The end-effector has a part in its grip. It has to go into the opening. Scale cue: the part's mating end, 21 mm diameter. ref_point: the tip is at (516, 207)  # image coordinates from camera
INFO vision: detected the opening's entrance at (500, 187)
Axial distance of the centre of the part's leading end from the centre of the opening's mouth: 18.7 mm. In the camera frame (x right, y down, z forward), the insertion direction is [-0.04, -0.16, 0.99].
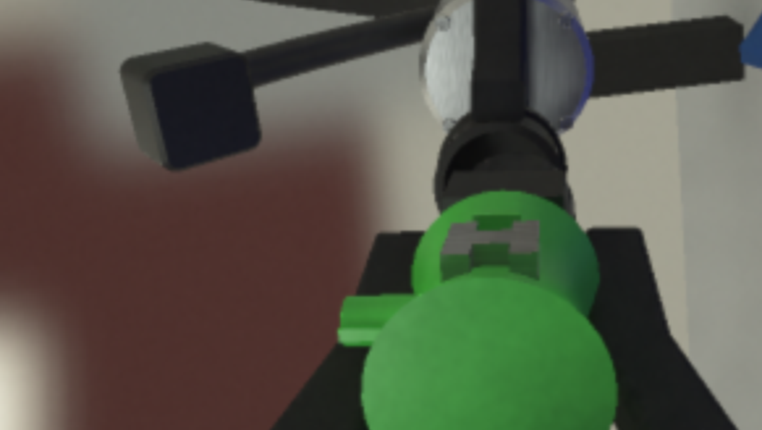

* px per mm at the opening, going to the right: 4.9
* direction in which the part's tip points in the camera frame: [0.00, -0.25, 0.97]
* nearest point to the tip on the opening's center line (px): (497, 207)
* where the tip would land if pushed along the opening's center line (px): (516, 187)
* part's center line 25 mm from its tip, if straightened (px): (515, 242)
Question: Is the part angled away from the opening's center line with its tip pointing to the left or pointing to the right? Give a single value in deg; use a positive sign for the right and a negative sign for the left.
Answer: 2
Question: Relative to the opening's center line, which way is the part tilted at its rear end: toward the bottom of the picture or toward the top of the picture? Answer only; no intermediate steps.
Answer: down
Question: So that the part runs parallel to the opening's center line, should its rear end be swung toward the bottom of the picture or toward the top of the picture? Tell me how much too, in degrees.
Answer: 5° up
